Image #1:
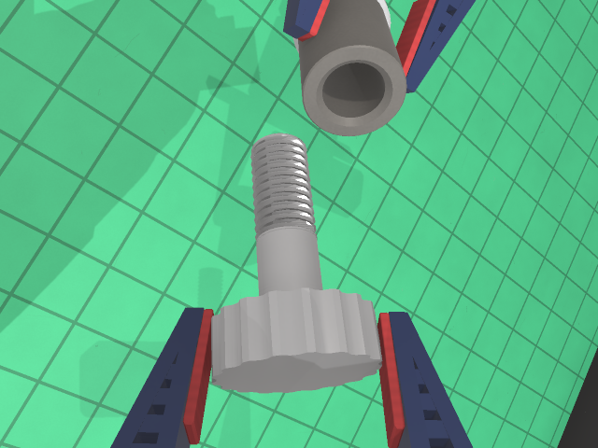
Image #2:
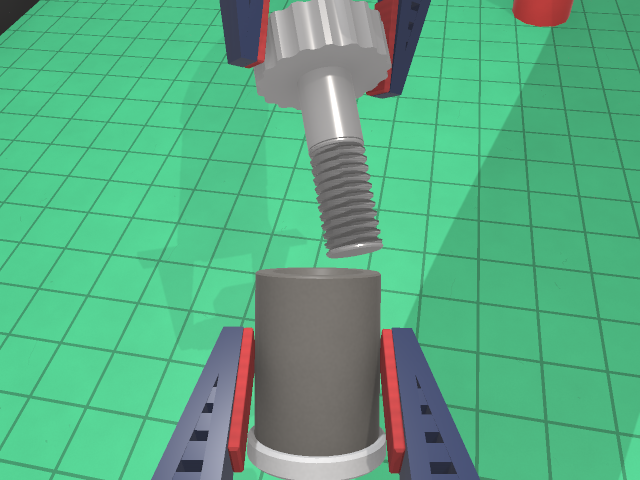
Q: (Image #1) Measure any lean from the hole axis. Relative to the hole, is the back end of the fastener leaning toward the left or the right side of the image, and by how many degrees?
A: Toward the right side, 2 degrees
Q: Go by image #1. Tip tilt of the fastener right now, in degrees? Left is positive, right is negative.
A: +2°
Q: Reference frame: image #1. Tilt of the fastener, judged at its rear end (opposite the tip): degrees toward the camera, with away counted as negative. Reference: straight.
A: -15°
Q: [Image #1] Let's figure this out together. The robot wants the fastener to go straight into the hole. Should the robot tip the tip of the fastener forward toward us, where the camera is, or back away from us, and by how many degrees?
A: Back away from us, 15 degrees.
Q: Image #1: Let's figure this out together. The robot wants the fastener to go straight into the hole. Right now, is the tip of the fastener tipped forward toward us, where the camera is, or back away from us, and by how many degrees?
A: Forward toward us, 15 degrees.
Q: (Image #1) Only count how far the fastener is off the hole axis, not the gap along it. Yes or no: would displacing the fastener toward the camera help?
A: Yes
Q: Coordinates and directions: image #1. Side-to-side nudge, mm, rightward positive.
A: 22.1 mm
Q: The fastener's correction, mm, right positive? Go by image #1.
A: 22.1 mm
